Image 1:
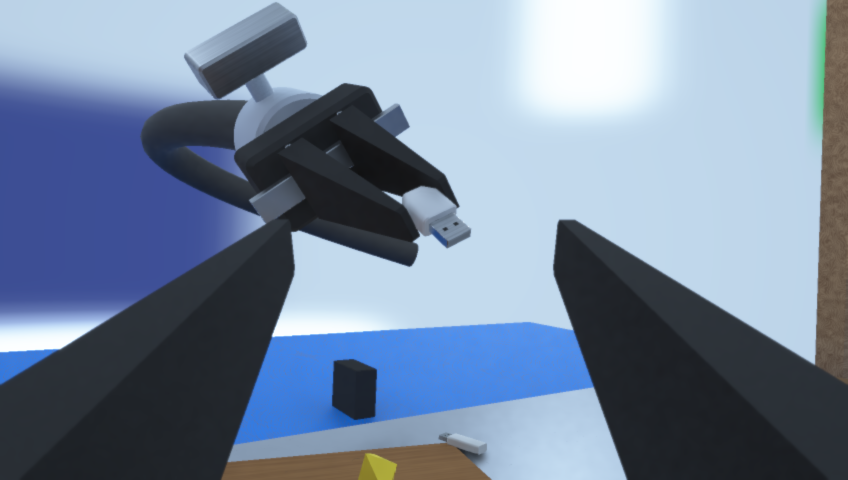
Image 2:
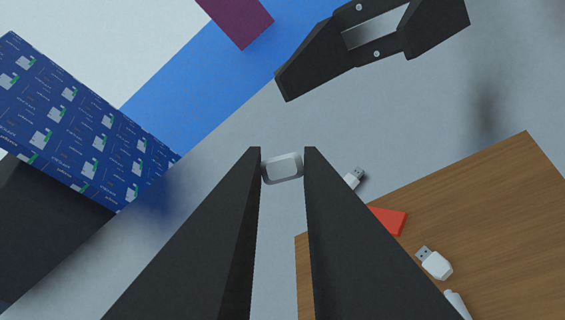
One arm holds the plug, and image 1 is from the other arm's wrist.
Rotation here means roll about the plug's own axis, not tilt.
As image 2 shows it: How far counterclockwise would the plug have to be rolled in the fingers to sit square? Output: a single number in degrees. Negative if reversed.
-15

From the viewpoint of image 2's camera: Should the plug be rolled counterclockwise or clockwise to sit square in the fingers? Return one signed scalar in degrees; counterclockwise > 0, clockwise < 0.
-15

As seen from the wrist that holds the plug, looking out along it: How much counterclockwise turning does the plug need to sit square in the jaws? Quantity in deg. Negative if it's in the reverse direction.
-15

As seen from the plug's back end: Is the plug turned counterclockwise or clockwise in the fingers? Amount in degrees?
15° counterclockwise
